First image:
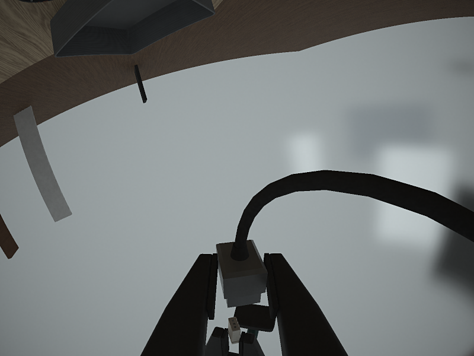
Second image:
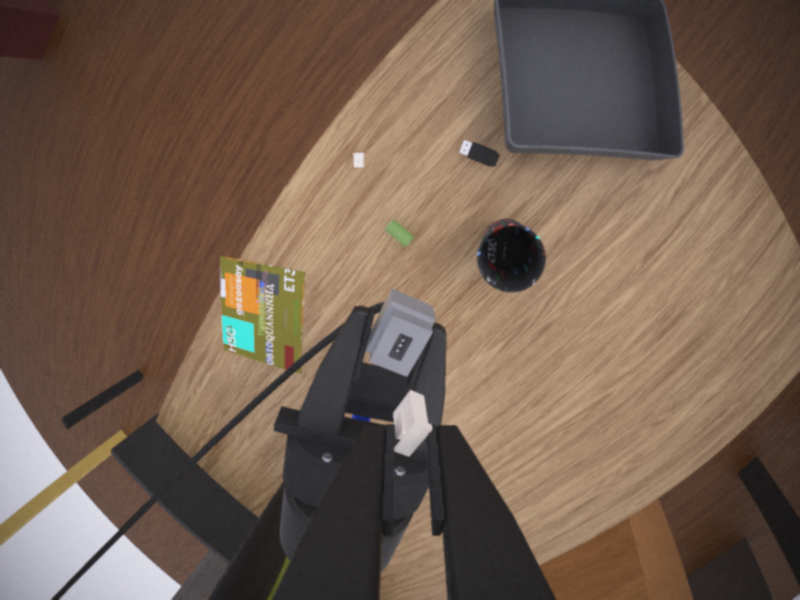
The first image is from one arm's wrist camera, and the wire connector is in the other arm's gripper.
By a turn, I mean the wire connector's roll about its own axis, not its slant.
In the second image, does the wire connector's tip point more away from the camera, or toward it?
away

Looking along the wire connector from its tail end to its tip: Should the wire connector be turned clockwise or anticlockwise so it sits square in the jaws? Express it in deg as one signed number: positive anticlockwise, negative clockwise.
30

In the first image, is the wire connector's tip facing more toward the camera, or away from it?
toward

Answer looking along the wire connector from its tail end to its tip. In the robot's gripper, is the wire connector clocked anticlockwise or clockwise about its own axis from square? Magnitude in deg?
30° clockwise

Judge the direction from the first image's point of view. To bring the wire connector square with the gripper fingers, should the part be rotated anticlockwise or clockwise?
clockwise

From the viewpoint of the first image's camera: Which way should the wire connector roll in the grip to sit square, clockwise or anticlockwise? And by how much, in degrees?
30° clockwise
